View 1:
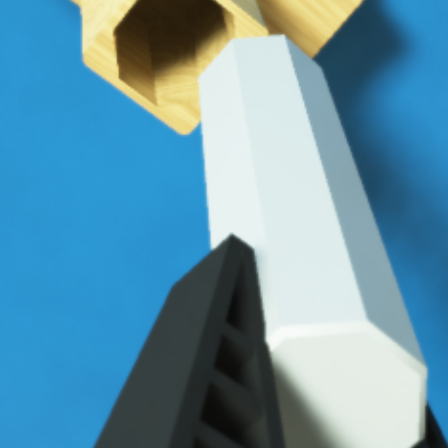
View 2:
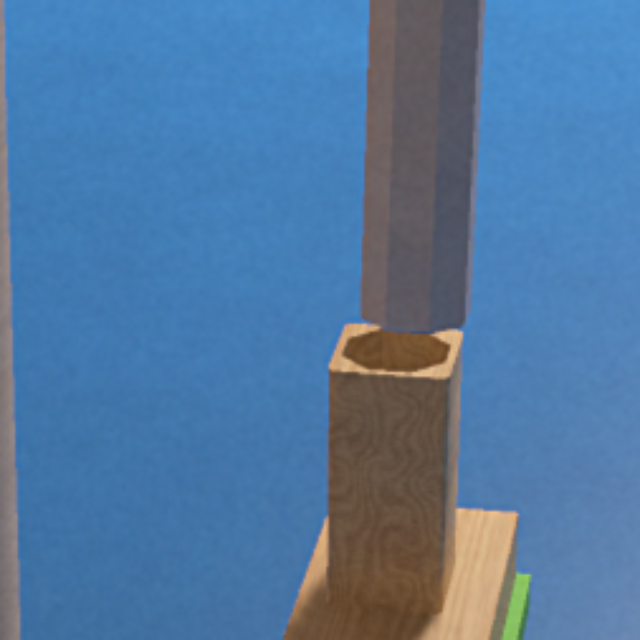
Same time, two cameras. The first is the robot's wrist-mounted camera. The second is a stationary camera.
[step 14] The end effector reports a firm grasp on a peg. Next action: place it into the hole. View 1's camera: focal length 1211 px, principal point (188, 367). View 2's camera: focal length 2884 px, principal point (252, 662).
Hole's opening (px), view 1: (176, 47)
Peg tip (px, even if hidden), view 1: (260, 95)
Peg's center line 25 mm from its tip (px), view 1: (271, 149)
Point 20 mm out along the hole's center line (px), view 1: (184, 89)
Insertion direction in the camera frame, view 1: [-0.08, -0.57, 0.82]
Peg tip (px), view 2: (415, 317)
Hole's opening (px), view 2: (396, 350)
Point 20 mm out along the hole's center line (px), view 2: (398, 261)
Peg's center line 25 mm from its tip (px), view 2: (420, 198)
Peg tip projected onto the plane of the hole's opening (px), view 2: (413, 377)
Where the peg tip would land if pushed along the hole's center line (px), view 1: (251, 67)
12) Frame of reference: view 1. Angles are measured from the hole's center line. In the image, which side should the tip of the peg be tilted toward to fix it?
Left
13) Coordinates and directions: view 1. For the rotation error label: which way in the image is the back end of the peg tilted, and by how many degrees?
Left, 3°
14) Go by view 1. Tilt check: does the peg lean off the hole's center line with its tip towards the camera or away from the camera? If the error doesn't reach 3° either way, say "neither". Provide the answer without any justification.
Away
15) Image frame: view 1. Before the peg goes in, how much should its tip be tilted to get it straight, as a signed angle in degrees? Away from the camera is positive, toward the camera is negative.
-4°
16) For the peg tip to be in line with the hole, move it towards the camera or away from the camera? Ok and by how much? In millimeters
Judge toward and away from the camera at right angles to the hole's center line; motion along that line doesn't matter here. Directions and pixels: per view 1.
7.8 mm towards
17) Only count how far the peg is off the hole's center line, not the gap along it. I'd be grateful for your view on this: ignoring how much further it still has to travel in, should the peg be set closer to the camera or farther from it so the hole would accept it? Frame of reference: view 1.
closer
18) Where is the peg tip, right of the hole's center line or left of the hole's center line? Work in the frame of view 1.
Right
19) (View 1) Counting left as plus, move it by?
12.4 mm
